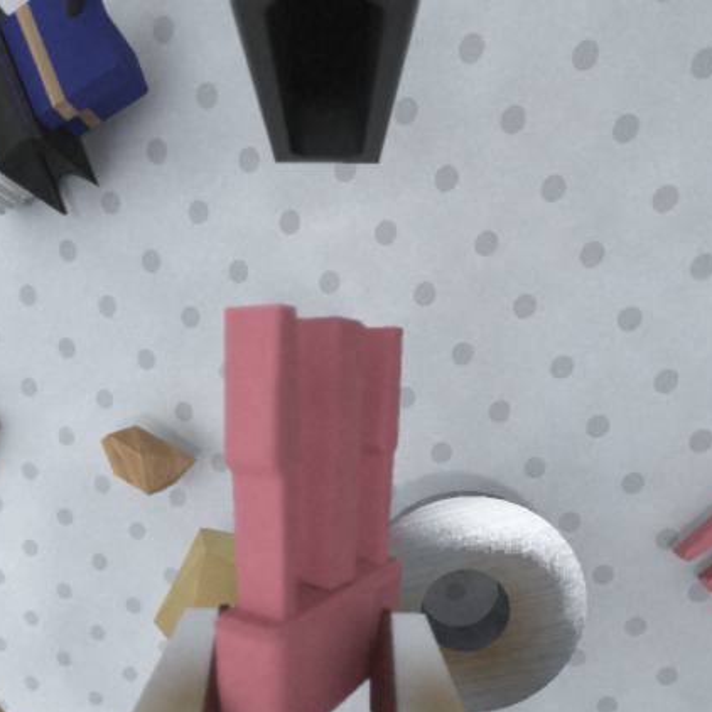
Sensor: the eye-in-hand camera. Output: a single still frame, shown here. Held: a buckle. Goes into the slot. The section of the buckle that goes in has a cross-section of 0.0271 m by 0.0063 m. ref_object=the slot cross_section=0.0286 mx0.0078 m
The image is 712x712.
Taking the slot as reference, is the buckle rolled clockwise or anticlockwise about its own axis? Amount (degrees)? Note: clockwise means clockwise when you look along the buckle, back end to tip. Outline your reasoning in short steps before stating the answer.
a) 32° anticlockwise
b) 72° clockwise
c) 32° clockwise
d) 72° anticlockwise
Across its tip, its midline runs from (300,320) to (353,318)
Matched to the slot, that would run from (295,319) to (357,320)
So it's rolled about 32° anticlockwise
=> a
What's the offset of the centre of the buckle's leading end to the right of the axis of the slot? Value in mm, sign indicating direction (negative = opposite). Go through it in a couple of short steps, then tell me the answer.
Tip at (326,319), slot at (326,100)
Gap along the axis ≈ 16.3 mm
Pushed straight in, it lands at (330,111)
Its miss has a component of 5.0 px to the right
Scale that way ≈ 11.47 px/mm
Offset = 5.0 / 11.47 = 0.4 mm
=> 0.4
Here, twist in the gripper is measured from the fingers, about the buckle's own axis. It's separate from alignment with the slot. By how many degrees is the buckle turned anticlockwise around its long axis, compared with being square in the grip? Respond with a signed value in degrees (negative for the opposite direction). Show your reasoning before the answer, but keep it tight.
Across its tip, its midline runs from (300,320) to (353,318)
Square in the fingers, that would run from (295,319) to (357,320)
So it's rolled about 32° anticlockwise
=> 32
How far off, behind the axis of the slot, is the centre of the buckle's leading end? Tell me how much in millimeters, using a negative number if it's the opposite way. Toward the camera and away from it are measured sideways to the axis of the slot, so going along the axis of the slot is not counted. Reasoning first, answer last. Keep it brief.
Tip at (326,319), slot at (326,100)
Gap along the axis ≈ 16.3 mm
Pushed straight in, it lands at (330,111)
Its miss has a component of 10.6 px away from the viewer
Scale that way ≈ 4.85 px/mm
Offset = 10.6 / 4.85 = 2.2 mm
=> 2.2
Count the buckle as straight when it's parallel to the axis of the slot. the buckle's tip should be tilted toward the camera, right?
yes
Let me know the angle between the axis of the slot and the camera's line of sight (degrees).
72°
